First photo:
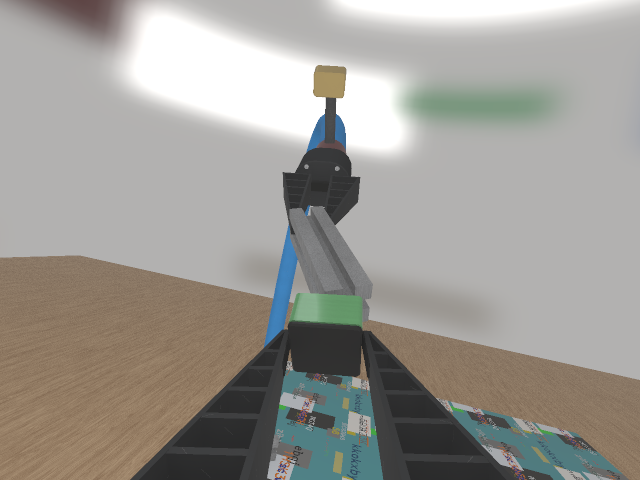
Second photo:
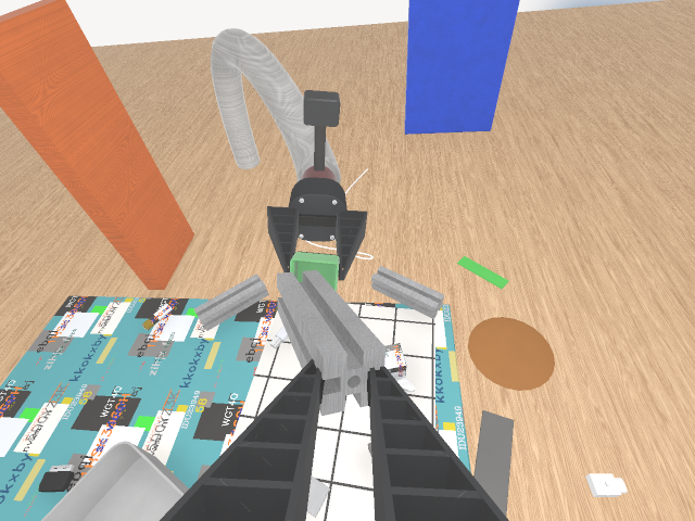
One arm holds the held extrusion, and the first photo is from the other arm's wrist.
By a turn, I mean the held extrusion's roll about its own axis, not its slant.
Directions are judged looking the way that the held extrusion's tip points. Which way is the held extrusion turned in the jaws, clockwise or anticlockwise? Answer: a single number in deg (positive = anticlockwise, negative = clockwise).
0
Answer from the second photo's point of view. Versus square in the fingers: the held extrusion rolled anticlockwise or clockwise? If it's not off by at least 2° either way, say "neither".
neither
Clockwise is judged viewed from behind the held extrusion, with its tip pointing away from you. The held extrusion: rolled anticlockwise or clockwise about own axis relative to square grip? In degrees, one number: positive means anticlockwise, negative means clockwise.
0
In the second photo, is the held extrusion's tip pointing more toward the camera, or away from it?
away
